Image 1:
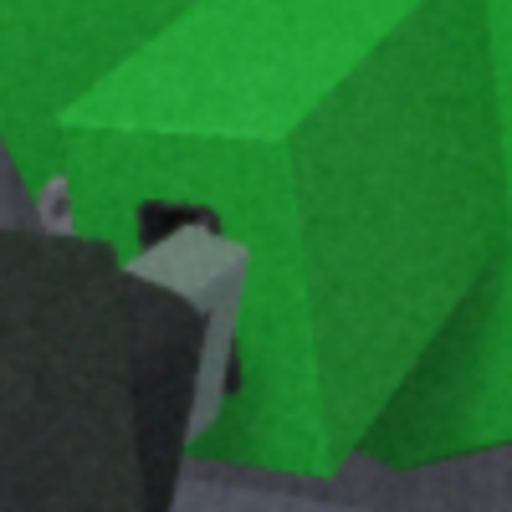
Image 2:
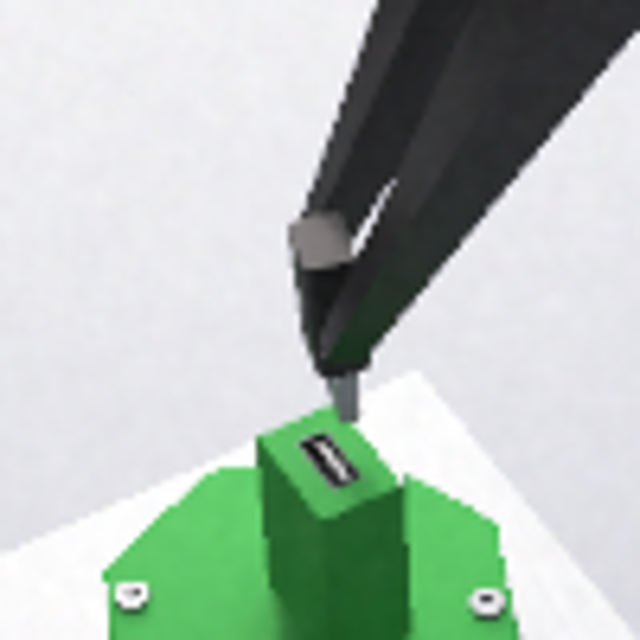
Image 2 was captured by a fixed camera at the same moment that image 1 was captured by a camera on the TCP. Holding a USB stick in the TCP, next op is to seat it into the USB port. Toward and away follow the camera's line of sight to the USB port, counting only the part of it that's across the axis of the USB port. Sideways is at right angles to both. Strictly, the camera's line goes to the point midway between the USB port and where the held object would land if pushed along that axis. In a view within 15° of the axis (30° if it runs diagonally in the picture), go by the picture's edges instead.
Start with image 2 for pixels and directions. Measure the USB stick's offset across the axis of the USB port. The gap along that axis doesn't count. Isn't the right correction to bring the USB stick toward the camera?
Yes

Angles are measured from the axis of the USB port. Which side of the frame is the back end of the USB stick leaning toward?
Left

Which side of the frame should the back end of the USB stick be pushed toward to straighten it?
Right

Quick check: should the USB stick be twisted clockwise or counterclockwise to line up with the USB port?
counterclockwise

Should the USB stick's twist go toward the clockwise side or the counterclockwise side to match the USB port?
counterclockwise

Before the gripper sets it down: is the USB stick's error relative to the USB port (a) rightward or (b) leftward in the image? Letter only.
a

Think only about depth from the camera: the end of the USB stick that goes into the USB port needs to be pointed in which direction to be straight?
Away from the camera

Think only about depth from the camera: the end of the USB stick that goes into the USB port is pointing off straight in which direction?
Toward the camera

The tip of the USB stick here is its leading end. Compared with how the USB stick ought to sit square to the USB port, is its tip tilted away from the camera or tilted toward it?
Toward it
